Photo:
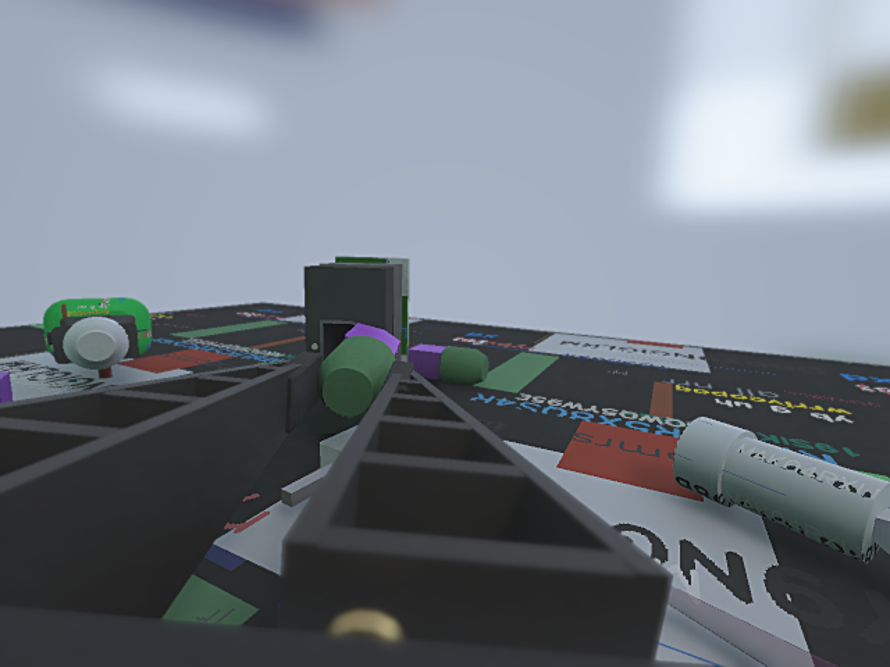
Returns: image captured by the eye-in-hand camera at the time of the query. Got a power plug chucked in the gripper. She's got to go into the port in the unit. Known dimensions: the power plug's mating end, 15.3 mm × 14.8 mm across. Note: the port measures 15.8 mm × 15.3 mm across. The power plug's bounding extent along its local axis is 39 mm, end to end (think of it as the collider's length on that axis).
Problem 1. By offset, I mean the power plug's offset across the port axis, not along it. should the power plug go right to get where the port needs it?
no
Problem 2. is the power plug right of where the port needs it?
yes
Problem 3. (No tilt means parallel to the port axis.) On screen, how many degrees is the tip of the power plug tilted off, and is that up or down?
3°, up
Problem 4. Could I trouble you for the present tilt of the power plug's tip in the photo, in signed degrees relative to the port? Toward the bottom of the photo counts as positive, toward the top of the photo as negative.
-3°
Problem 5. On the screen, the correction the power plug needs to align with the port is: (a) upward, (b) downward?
(a) upward
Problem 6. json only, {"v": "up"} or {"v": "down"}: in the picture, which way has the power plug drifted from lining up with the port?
{"v": "down"}
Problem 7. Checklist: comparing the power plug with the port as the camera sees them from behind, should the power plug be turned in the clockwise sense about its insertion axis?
No
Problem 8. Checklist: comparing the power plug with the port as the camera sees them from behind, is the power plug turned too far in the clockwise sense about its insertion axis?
Yes
